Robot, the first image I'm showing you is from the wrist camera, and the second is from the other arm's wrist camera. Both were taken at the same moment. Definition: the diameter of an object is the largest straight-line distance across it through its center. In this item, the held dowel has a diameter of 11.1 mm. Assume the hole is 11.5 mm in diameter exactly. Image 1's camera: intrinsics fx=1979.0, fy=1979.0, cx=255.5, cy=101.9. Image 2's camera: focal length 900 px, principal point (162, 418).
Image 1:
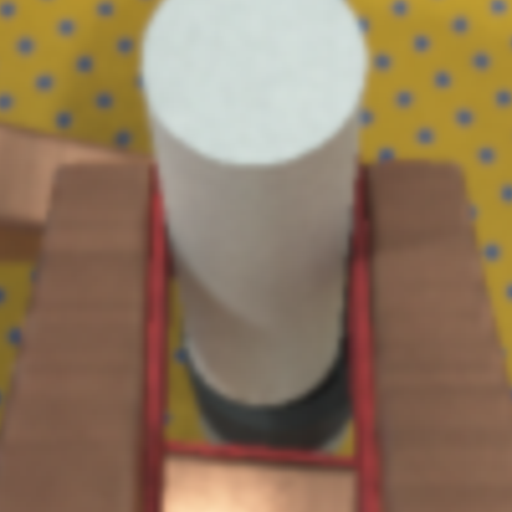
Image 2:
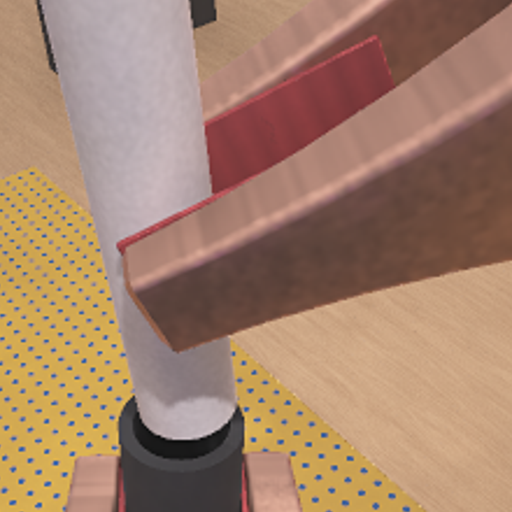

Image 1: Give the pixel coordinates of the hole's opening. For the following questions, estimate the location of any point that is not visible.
(279, 330)
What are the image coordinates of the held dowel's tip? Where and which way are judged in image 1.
(262, 329)
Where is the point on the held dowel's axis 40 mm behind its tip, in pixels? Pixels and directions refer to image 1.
(255, 126)
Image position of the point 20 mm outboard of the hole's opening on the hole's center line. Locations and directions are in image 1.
(282, 281)
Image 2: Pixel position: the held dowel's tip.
(187, 402)
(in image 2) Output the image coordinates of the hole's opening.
(181, 423)
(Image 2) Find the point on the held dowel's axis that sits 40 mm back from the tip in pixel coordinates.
(126, 61)
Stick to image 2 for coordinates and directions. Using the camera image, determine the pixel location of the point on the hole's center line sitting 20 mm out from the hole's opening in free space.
(178, 287)
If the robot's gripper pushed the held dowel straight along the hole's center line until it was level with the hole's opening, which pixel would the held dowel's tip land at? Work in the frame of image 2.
(188, 430)
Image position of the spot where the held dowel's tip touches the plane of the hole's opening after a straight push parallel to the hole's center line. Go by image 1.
(262, 339)
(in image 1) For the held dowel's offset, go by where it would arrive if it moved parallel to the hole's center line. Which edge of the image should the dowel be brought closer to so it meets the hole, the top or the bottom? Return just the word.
top
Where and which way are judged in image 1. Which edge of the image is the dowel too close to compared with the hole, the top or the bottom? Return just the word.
bottom
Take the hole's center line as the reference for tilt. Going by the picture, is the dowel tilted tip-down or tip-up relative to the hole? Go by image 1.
tip-down
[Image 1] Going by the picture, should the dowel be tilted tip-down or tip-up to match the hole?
tip-up
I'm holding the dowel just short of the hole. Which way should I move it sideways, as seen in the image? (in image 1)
Right.
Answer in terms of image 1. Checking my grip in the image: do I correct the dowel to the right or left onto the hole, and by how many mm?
Right, 1 mm
